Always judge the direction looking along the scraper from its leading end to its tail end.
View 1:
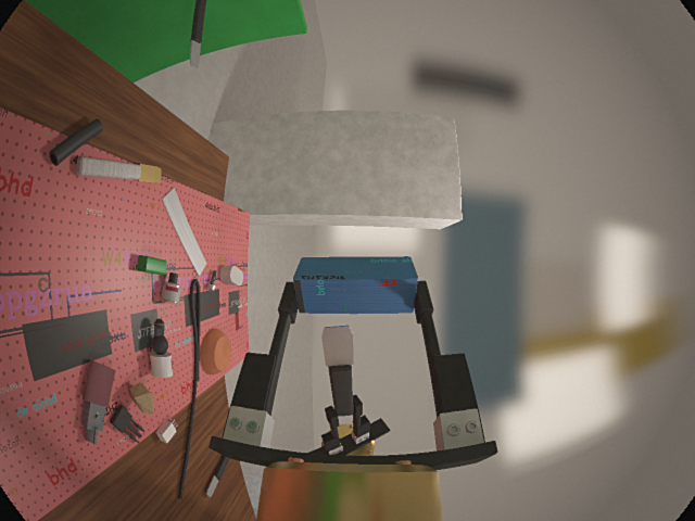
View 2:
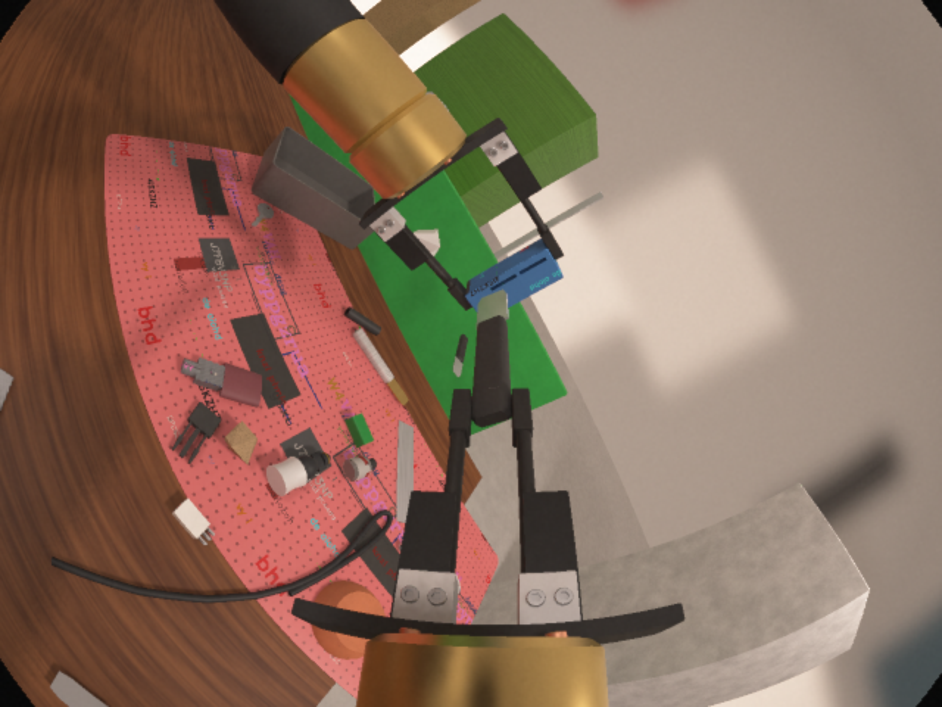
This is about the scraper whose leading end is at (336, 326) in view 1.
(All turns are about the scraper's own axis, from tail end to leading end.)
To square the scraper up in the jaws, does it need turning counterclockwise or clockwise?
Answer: Counterclockwise
